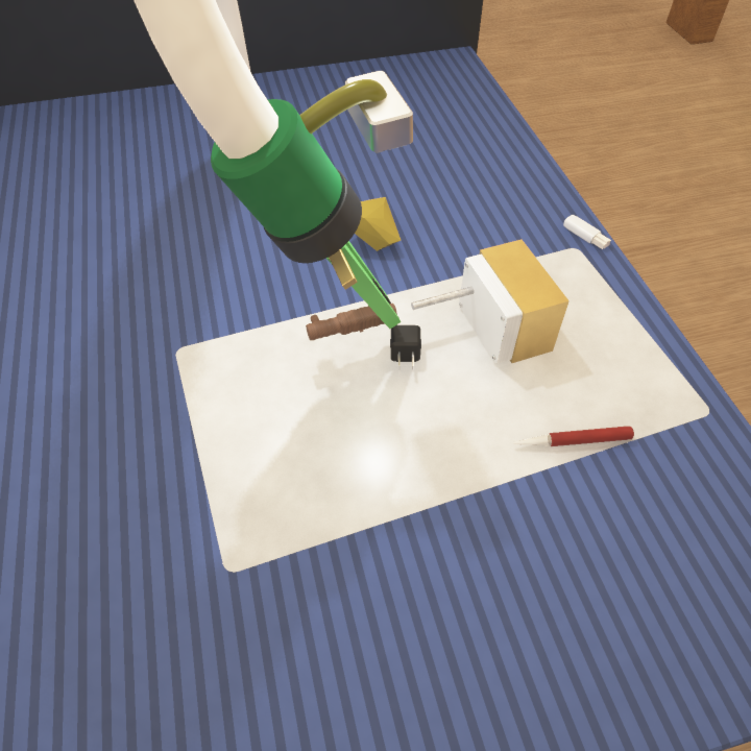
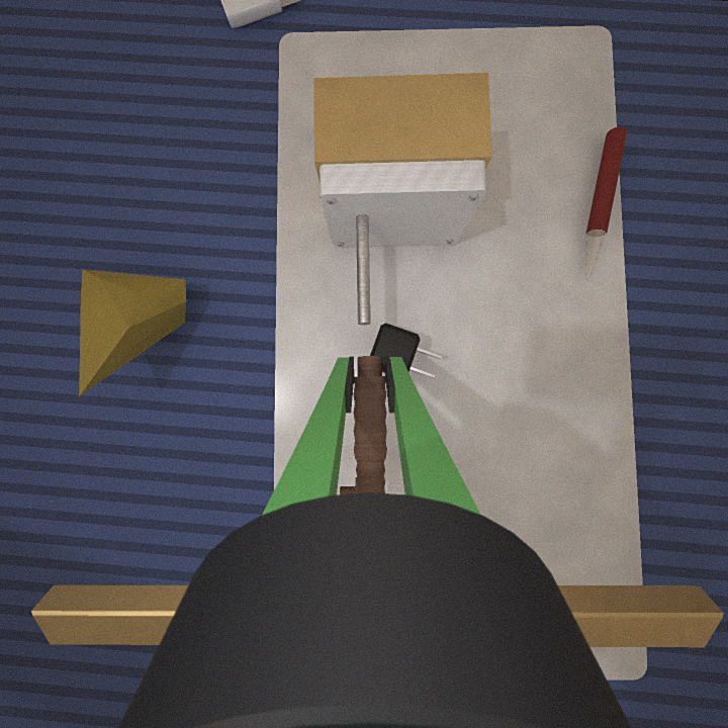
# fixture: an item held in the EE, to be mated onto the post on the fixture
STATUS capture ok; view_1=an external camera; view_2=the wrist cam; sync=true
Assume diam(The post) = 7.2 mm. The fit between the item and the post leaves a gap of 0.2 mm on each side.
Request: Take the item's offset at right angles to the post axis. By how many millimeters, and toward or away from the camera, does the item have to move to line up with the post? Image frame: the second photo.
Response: 4.5 mm away from the camera.
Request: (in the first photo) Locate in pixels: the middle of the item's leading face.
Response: (394, 310)
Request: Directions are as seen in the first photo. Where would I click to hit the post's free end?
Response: (412, 306)
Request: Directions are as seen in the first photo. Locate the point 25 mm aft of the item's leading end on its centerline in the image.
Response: (368, 316)
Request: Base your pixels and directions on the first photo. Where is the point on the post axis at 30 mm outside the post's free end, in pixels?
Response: (382, 314)
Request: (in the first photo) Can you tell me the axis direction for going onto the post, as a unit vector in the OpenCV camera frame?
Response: [0.94, -0.27, 0.22]
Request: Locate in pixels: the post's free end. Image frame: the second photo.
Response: (364, 323)
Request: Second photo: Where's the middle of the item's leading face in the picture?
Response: (369, 356)
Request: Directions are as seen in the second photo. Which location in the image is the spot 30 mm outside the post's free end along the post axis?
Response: (365, 378)
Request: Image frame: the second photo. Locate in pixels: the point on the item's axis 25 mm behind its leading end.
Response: (370, 403)
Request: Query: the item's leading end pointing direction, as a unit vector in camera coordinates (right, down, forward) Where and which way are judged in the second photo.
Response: [-0.01, -1.00, 0.07]
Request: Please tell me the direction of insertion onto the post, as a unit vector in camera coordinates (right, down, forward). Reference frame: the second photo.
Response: [-0.02, -1.00, 0.07]
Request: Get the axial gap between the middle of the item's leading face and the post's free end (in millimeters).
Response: 18.9 mm
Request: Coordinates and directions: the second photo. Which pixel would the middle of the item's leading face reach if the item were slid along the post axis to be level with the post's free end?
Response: (368, 322)
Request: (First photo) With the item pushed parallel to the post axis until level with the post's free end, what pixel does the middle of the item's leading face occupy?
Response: (413, 304)
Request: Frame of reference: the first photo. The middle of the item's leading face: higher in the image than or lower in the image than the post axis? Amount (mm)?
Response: Higher, 1.0 mm
